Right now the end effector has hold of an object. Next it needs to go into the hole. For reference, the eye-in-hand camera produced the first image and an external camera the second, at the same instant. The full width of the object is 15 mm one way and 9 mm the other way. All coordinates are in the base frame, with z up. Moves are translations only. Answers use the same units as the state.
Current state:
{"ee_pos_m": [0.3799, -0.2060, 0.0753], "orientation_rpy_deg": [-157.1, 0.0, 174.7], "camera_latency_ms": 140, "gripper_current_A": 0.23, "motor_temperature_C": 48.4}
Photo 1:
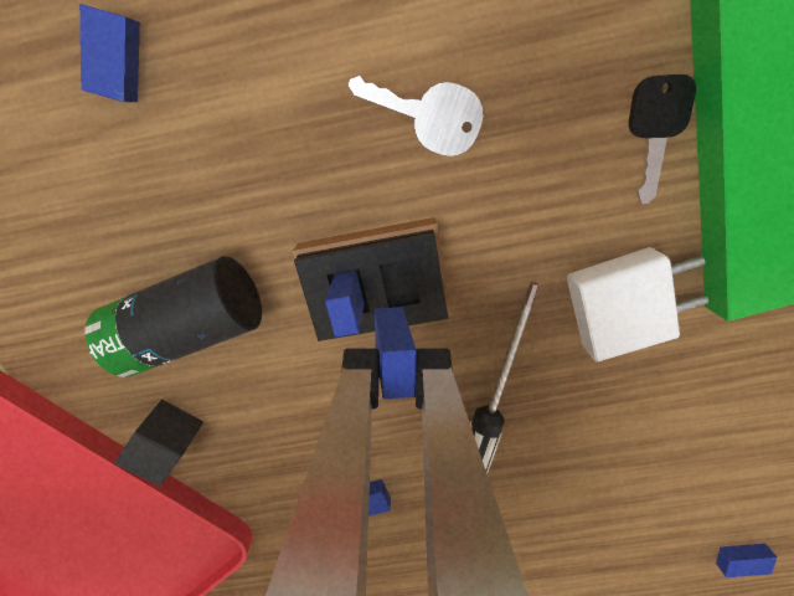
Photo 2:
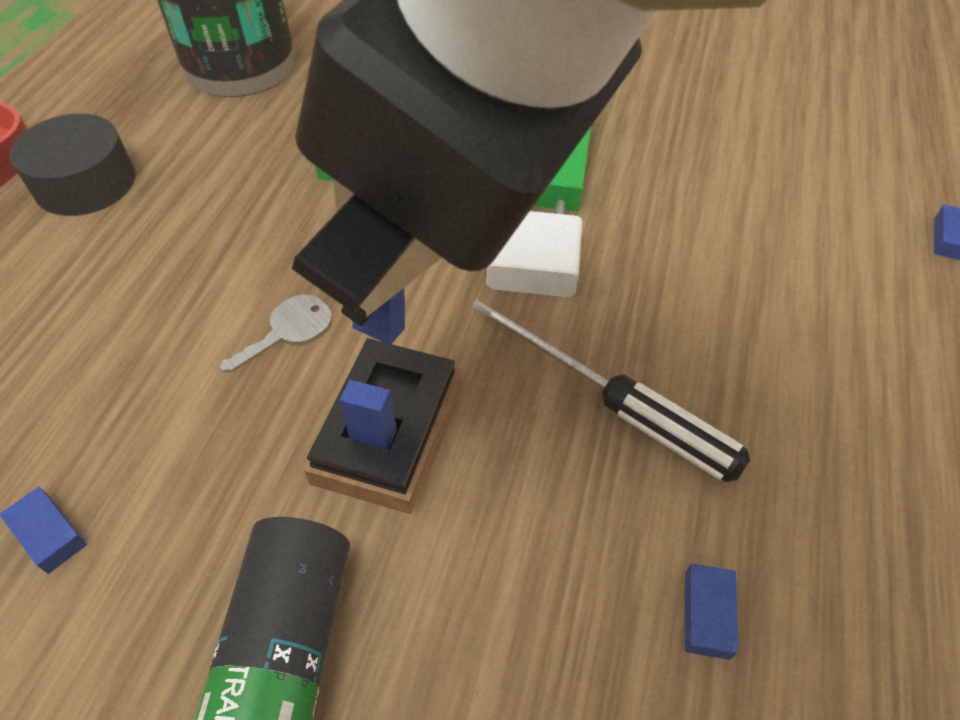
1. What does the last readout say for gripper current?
0.23 A
